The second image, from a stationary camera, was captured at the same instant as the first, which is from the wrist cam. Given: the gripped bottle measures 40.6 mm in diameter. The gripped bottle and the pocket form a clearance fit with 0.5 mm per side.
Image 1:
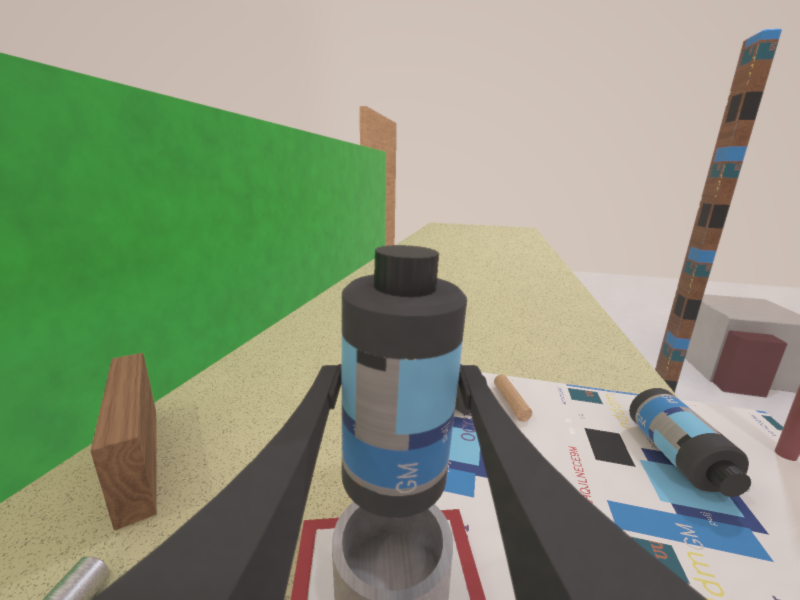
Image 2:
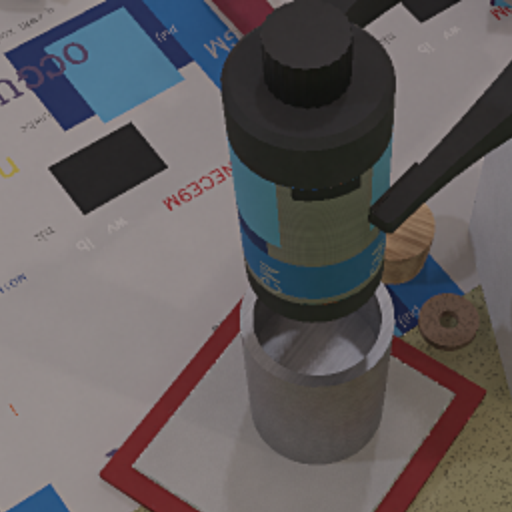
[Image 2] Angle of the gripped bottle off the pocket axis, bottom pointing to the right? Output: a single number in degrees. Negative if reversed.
1
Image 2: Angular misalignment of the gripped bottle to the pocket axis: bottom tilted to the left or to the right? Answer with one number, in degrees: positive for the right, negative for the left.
1
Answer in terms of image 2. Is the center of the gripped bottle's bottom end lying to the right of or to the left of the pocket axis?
Left
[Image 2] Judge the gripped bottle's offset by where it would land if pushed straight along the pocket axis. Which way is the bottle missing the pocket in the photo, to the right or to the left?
It's missing it to the left.
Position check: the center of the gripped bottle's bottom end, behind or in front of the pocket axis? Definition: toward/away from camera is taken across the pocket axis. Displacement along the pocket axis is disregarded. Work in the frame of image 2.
In front
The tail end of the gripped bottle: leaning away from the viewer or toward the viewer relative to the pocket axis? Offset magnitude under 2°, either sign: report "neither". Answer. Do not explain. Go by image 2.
neither
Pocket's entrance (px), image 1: [392, 536]
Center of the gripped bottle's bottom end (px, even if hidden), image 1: [393, 475]
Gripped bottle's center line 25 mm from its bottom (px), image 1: [397, 421]
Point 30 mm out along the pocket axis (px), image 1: [393, 479]
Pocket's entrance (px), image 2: [317, 317]
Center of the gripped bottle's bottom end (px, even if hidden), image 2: [315, 266]
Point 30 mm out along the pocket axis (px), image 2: [317, 265]
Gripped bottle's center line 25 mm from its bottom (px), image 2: [313, 214]
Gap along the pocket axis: 30.7 mm
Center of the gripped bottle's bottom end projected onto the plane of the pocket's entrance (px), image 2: [315, 319]
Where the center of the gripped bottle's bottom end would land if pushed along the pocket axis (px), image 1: [392, 534]
